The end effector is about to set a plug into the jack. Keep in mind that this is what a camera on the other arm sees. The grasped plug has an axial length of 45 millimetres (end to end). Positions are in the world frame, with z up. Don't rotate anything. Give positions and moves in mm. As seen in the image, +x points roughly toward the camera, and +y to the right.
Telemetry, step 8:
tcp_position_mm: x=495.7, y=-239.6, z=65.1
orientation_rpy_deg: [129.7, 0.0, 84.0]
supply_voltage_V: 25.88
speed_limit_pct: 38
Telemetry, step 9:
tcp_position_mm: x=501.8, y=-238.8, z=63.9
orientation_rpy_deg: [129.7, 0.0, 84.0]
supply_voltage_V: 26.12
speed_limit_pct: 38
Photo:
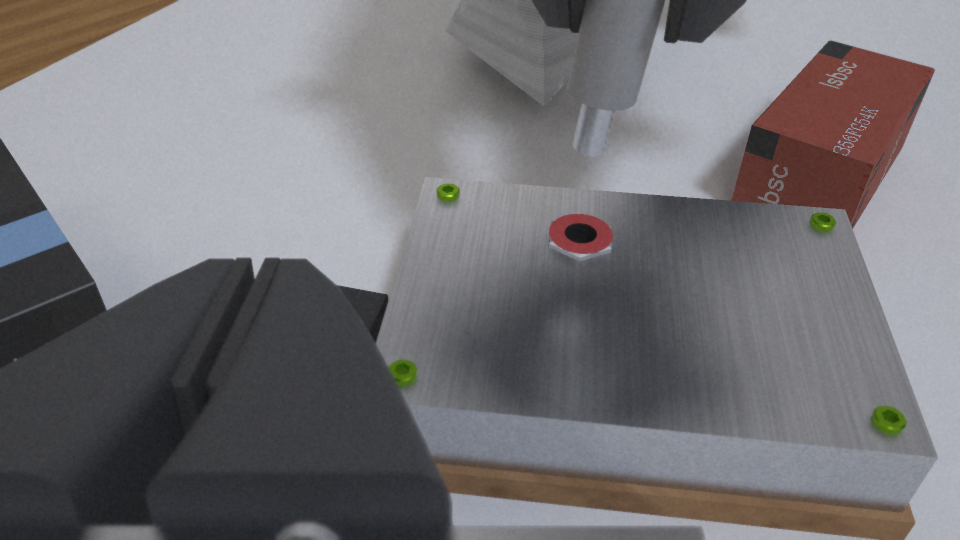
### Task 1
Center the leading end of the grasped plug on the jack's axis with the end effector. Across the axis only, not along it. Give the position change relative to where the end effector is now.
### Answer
x=-0.1, y=0.6, z=0.0

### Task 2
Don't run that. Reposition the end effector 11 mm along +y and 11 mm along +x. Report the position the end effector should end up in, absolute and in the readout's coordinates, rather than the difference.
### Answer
x=512.8, y=-227.8, z=63.9
